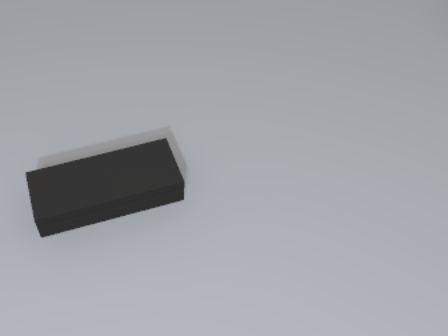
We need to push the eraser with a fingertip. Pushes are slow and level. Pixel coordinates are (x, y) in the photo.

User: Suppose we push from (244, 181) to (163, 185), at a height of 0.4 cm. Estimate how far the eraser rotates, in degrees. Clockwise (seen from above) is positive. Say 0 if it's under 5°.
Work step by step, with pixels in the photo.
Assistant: In the photo, it goes mostly left.
The center of mass is at (105, 186).
The push's line passes through the center of mass.
Pushing left, through the center of mass, slides it with almost no turn.
Answer: 0
